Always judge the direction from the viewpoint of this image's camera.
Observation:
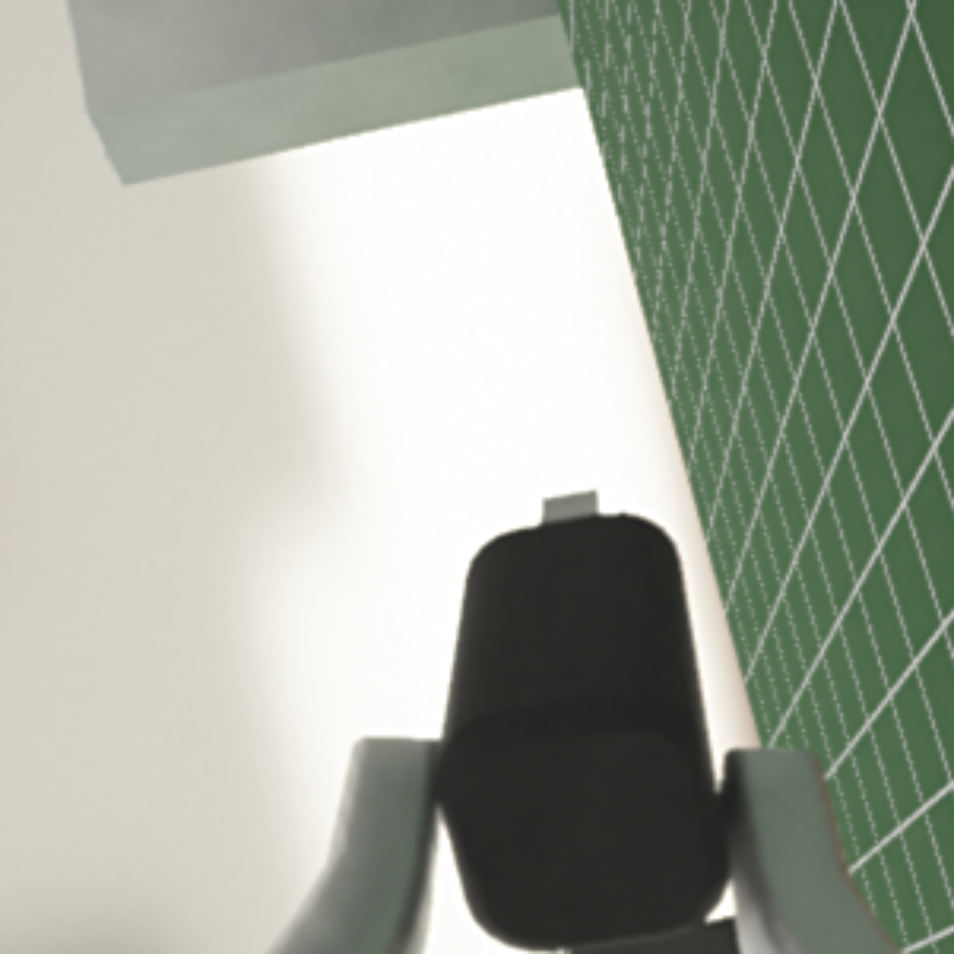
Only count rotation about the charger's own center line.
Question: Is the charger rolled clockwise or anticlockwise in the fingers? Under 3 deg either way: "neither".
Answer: anticlockwise
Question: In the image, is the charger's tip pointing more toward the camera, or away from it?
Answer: away
